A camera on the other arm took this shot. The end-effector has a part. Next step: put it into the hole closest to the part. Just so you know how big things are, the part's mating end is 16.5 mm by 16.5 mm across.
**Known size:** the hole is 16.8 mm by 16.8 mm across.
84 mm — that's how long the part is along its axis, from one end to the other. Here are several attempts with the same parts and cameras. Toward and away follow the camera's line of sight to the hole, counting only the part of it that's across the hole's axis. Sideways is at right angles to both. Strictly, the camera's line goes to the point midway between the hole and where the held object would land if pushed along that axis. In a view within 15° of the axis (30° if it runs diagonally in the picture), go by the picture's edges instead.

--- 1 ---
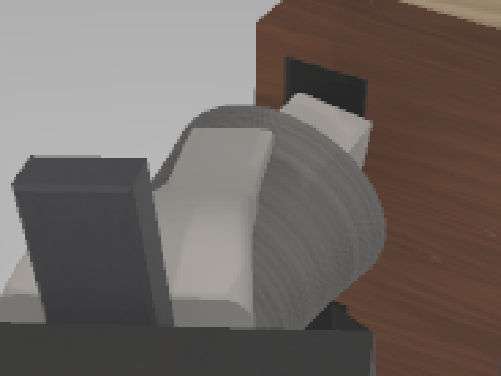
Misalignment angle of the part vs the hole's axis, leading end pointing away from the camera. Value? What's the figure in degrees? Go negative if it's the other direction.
0
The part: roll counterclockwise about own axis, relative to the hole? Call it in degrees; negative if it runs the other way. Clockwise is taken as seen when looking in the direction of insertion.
-6
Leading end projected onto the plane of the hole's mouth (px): [340, 126]
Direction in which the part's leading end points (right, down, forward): [0.36, -0.50, 0.79]

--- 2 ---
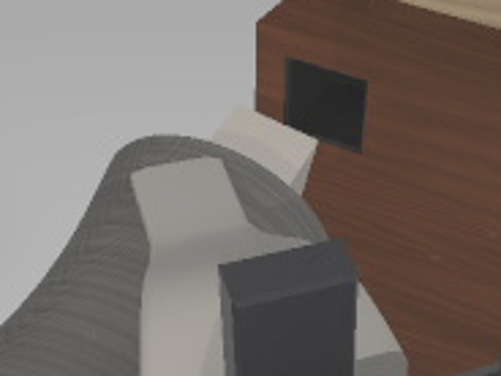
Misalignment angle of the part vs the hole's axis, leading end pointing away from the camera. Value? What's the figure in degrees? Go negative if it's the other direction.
-2
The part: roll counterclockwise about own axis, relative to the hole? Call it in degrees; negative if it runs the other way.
-12
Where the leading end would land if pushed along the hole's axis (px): [315, 104]
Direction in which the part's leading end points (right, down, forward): [0.30, -0.58, 0.75]

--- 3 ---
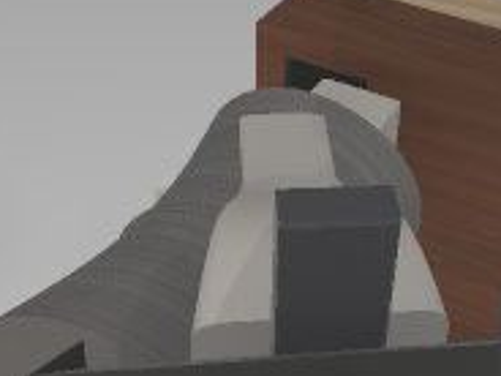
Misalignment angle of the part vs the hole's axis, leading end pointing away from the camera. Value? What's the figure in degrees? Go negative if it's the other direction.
0
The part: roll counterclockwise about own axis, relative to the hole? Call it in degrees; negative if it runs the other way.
0
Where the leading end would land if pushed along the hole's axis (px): [366, 116]
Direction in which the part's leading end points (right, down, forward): [0.36, -0.50, 0.79]

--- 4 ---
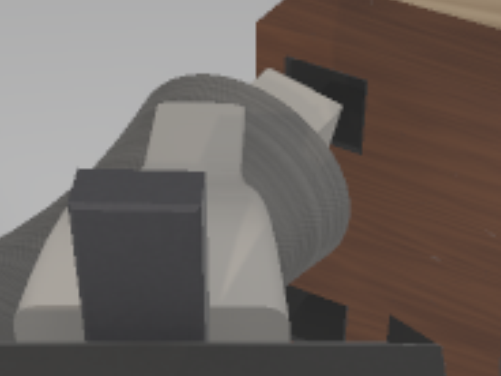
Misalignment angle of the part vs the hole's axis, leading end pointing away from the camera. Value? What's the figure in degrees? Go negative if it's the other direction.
2
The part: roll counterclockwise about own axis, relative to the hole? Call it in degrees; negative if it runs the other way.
-12
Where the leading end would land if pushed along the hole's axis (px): [316, 97]
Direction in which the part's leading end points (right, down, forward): [0.36, -0.47, 0.81]

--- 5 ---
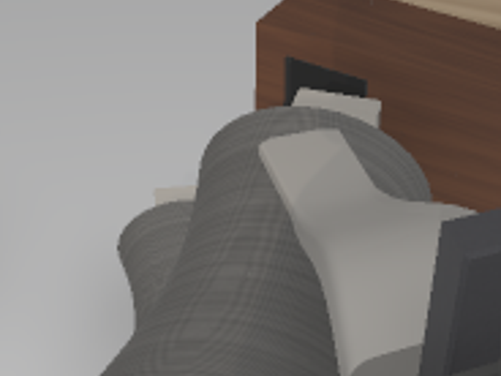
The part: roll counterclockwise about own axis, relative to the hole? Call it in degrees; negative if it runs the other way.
0
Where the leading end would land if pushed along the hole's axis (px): [346, 117]
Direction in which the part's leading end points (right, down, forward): [0.13, -0.57, 0.81]

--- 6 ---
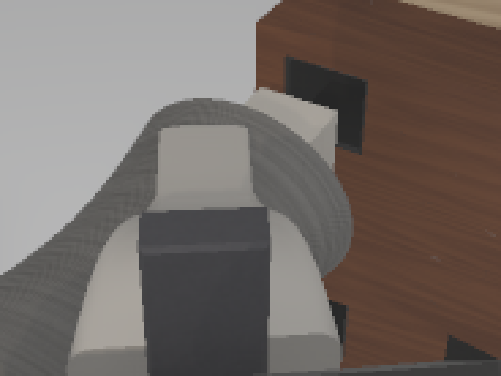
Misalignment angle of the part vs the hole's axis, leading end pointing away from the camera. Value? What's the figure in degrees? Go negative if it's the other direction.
0
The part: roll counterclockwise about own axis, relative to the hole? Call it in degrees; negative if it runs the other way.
0
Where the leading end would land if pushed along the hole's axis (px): [324, 105]
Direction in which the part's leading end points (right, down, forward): [0.36, -0.50, 0.79]

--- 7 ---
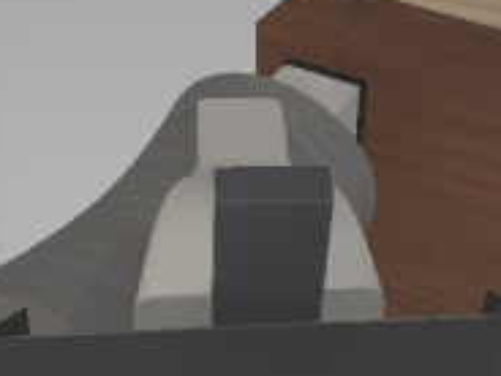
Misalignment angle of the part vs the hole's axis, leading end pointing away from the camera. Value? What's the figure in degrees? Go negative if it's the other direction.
0
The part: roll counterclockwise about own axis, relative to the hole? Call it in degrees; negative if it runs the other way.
0
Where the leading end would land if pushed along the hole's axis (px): [323, 106]
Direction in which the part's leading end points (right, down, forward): [0.36, -0.51, 0.78]

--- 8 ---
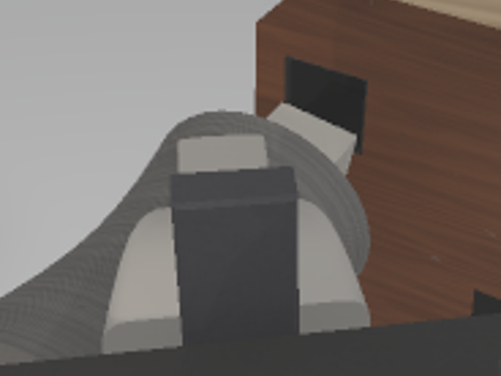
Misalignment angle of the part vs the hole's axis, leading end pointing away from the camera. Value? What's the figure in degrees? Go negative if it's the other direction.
3
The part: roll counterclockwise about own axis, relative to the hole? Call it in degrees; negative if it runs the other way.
-9
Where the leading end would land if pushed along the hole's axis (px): [333, 127]
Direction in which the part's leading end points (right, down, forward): [0.34, -0.46, 0.82]
